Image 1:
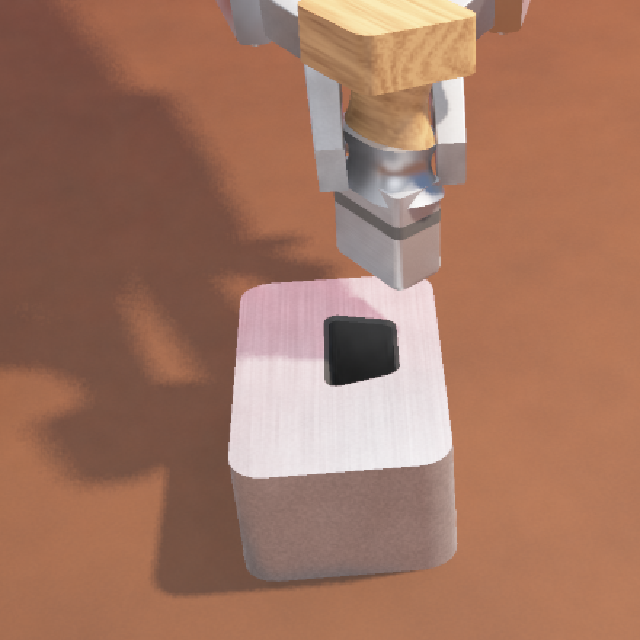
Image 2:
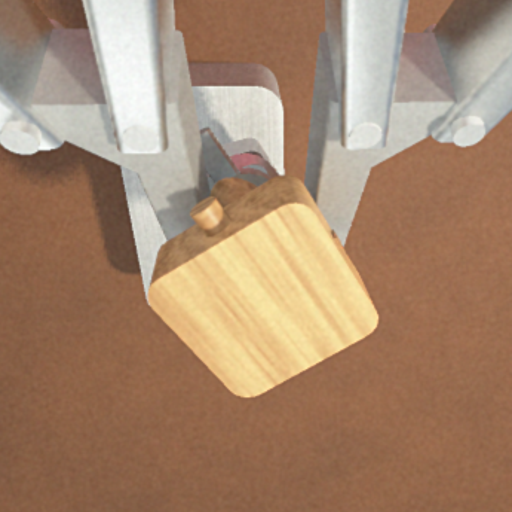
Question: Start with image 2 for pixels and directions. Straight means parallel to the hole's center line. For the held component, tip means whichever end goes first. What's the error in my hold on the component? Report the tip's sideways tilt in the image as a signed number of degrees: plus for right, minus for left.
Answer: -2°

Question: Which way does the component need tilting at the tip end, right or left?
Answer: Right

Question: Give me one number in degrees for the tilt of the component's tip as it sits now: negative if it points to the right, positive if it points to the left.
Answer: +2°

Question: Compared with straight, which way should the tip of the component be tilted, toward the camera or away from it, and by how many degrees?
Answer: Toward the camera, 4°

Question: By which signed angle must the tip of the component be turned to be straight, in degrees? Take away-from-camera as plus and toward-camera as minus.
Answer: -4°

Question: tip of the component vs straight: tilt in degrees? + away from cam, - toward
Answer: +4°

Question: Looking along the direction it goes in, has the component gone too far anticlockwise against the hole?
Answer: Yes

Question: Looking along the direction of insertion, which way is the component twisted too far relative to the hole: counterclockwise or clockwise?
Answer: counterclockwise

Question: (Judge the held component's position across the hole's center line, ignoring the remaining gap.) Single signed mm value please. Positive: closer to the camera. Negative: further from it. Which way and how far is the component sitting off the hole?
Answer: 12.1

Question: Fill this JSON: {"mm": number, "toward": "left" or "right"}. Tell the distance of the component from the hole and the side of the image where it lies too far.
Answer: {"mm": 7.8, "toward": "right"}

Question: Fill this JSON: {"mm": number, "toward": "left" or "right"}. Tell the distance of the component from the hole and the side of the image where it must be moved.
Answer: {"mm": 7.8, "toward": "left"}

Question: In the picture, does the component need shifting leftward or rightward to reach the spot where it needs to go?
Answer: It needs shifting leftward.
